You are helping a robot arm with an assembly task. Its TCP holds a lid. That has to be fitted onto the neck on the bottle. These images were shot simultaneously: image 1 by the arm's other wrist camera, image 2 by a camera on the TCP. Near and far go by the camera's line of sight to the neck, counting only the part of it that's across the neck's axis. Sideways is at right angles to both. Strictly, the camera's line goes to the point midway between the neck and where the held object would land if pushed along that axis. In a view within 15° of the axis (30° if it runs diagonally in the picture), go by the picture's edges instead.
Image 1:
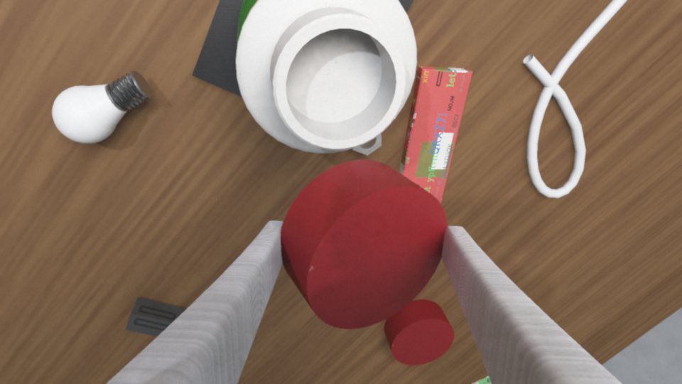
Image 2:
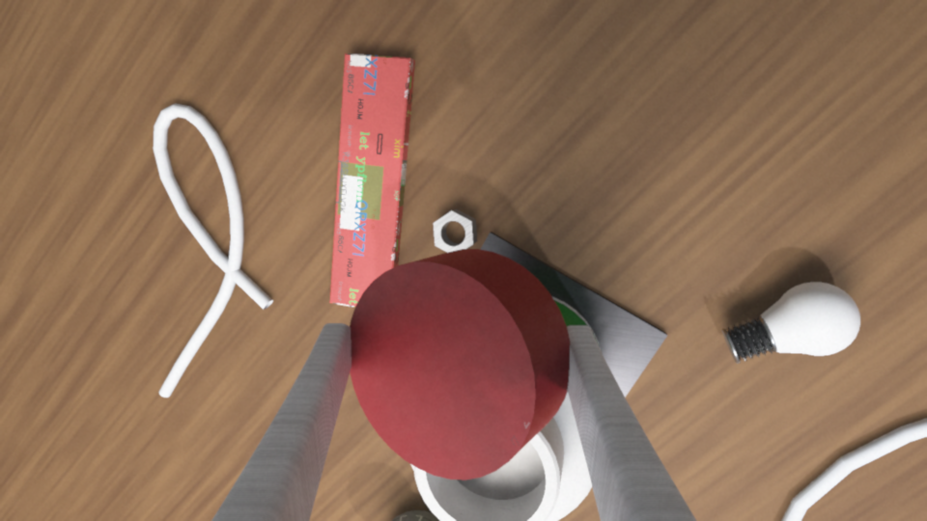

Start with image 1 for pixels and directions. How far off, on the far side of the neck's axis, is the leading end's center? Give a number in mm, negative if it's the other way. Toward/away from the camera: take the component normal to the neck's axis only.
37
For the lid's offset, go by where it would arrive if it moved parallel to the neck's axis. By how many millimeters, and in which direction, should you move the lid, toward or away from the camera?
37 mm toward the camera
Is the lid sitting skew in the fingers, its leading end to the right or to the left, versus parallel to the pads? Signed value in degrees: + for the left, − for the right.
31.5
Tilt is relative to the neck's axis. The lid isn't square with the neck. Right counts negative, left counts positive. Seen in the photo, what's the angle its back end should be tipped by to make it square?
16.6°
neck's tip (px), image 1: (342, 87)
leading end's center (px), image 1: (348, 228)
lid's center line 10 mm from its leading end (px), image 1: (364, 244)
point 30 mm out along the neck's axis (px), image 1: (367, 123)
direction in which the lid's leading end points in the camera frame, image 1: [-0.47, -0.43, 0.77]
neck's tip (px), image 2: (484, 475)
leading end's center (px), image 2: (478, 346)
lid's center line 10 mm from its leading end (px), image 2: (455, 359)
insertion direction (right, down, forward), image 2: [0.24, -0.17, 0.95]
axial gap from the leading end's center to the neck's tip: 14 mm
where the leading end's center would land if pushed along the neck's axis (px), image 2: (489, 330)
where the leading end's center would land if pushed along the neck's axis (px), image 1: (339, 206)
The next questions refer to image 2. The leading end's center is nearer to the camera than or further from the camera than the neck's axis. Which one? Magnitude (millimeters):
38 mm nearer
